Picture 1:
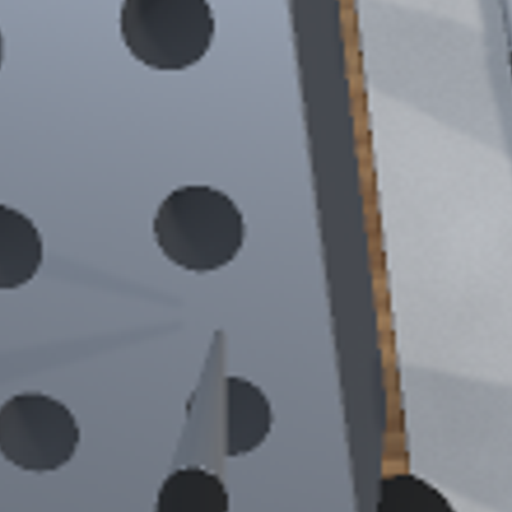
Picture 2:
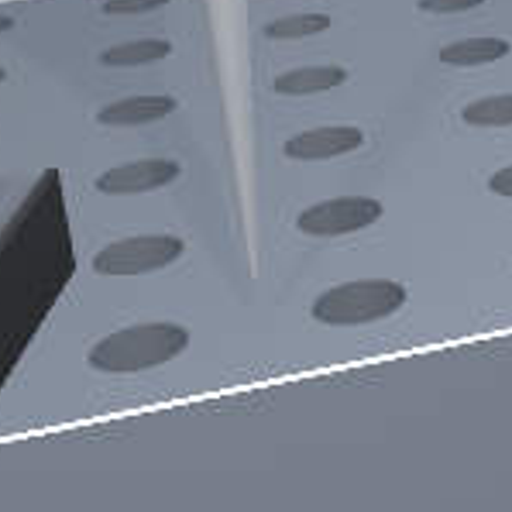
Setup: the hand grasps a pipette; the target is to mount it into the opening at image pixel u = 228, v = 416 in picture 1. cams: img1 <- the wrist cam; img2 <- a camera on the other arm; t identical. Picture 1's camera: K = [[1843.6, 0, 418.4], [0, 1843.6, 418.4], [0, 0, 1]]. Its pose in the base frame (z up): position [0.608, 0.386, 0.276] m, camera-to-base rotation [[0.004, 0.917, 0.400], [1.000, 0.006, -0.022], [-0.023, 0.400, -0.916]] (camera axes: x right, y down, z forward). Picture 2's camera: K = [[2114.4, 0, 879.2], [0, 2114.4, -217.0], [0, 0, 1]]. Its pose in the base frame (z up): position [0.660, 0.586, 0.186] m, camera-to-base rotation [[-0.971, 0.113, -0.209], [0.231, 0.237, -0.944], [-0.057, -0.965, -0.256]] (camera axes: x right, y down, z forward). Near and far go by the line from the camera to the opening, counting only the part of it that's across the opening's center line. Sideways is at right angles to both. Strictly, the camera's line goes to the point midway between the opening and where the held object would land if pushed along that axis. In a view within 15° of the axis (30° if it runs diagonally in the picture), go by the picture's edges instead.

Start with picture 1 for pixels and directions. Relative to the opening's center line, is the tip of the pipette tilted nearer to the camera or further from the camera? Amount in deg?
3 degrees further
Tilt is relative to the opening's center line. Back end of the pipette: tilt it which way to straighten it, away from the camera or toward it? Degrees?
Away from the camera, 3°
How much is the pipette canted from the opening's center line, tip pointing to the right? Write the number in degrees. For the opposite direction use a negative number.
-3
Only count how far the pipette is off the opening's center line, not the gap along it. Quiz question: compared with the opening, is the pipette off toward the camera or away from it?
Toward it
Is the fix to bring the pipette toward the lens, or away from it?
Away from the lens, 12.8 mm.
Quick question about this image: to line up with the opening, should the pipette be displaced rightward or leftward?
It should be displaced rightward.
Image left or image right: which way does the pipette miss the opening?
Image left
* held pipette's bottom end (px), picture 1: (219, 333)
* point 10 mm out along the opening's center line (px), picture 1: (218, 449)
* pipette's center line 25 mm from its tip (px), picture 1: (207, 410)
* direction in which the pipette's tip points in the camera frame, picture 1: [-0.05, -0.36, 0.93]
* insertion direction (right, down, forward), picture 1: [0.02, -0.40, 0.92]
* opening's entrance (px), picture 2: (139, 347)
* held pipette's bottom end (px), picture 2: (254, 274)
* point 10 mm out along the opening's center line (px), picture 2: (126, 266)
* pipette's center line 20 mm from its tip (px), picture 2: (237, 114)
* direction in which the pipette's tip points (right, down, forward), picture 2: [0.00, 0.95, 0.32]
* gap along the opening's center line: 6.8 mm
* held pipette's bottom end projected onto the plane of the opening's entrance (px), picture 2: (262, 328)
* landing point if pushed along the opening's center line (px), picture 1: (226, 313)
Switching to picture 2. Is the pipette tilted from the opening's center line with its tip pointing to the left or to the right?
left
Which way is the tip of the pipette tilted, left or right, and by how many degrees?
Left, 2 degrees
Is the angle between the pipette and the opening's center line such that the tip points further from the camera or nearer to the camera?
further
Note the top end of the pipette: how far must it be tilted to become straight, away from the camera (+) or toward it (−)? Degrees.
4°
